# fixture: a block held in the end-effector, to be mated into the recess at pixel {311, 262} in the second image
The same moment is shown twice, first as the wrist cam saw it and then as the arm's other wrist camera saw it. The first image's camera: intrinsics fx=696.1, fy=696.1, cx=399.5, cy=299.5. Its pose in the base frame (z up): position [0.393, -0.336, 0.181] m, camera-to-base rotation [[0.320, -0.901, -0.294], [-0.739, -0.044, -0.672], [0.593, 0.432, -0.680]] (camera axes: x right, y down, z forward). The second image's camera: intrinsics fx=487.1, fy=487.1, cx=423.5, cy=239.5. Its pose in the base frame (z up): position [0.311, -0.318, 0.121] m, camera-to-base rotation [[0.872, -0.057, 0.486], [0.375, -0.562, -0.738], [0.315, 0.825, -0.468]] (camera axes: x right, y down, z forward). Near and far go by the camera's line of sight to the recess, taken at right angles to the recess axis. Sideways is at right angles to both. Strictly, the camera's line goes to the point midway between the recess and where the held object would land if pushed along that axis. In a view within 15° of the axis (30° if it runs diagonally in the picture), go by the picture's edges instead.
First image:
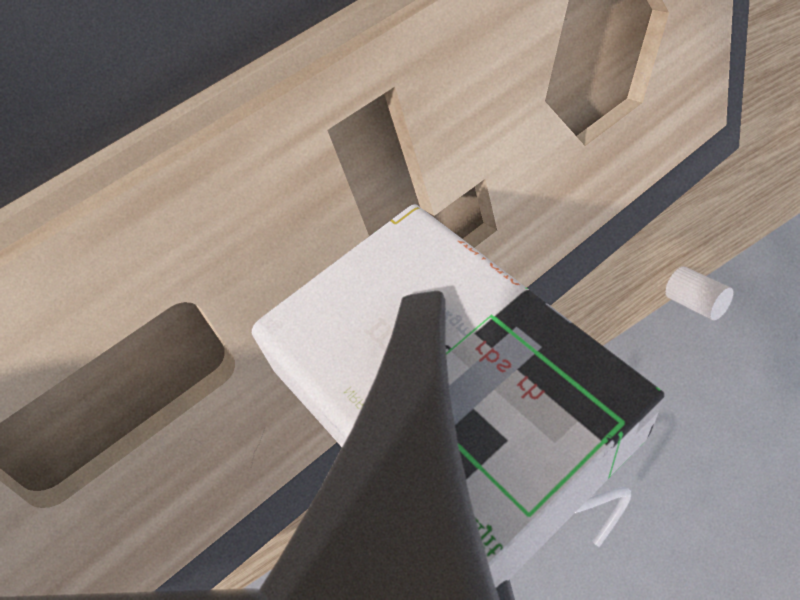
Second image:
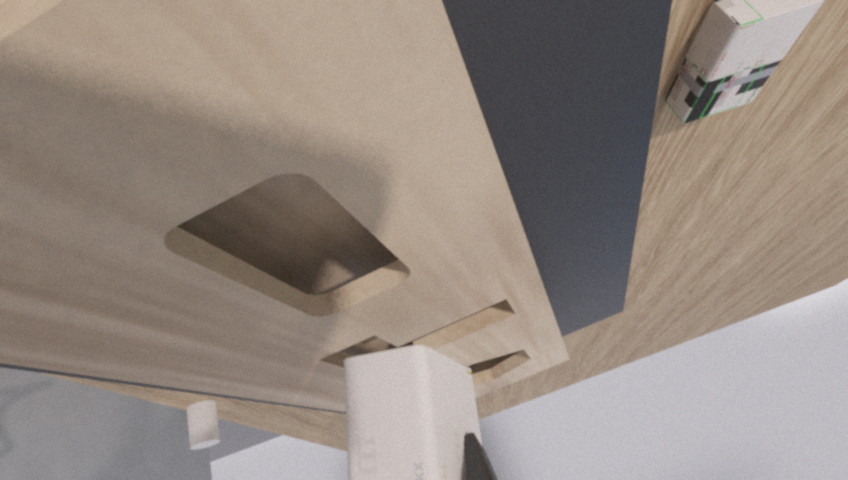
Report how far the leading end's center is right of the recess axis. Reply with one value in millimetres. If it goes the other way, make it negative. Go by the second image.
11.8
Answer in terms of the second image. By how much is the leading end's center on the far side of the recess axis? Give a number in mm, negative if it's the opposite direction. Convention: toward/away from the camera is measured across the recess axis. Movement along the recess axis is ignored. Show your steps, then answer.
The second image: leading end at (414, 364), recess at (311, 262)
The first image: leading end at (346, 288), recess at (116, 405)
Let g be the gap along the axis, d the offset away from the second image's camera, and s the offset to the right in the second image
s ≈ 11.8 mm
In the second image it looks 25.7 mm out along the axis: 0.87 g + 0.49 d - 0.05 s = 25.7
In the first image it looks 40.1 mm across the axis (right is positive): 0.98 d + 0.18 s = 40.1
Solving: g = 8.4 mm, d = 38.8 mm
So: 38.8
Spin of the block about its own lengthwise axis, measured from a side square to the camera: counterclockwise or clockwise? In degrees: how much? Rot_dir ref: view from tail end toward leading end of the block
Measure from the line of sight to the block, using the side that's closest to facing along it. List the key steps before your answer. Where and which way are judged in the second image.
Across its leading end, its midline runs from (379, 370) to (451, 357)
Square to the camera, that would run from (376, 368) to (453, 359)
So it's rolled about 20° counterclockwise
So: 20° counterclockwise
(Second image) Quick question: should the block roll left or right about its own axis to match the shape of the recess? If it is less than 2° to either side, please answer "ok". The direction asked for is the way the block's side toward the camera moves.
ok
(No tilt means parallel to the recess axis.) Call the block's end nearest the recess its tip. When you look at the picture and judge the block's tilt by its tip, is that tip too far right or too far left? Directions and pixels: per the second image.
The tip is too far right.
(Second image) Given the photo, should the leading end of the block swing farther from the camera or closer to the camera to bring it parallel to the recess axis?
Farther
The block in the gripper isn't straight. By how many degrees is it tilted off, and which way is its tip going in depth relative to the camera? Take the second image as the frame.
5°, tip toward the camera
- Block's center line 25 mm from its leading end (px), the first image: (446, 381)
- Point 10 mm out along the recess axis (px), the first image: (138, 441)
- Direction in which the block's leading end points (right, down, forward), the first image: [-0.65, -0.57, 0.51]
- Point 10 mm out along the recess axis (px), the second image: (327, 325)
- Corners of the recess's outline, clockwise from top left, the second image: (147, 241), (296, 163), (416, 275), (320, 320)
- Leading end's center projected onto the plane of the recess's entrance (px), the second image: (402, 327)
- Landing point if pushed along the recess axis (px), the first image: (320, 268)
